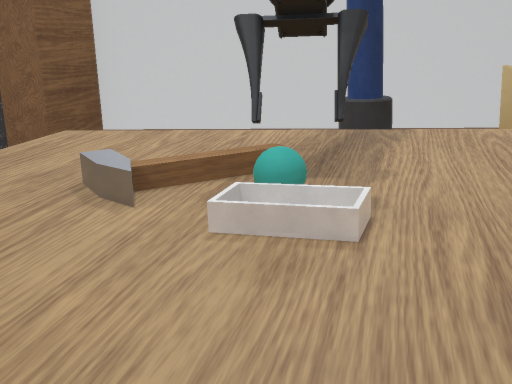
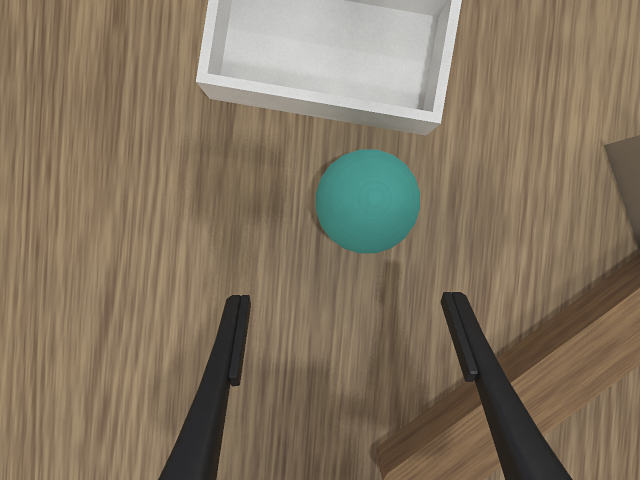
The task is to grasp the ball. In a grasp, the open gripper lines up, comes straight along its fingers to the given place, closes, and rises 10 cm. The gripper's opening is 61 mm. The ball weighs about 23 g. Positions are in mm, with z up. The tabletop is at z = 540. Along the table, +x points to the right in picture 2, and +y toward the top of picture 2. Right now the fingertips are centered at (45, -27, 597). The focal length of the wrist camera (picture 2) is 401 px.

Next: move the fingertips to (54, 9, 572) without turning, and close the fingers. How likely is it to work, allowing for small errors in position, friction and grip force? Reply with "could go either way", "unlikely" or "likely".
could go either way
